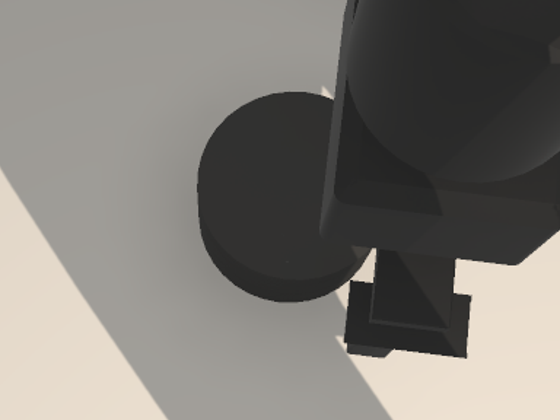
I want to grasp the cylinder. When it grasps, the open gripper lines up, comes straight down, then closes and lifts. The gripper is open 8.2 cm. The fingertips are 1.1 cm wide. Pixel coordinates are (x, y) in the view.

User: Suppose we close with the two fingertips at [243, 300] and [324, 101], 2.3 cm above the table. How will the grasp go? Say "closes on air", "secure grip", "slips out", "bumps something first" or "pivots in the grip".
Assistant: secure grip
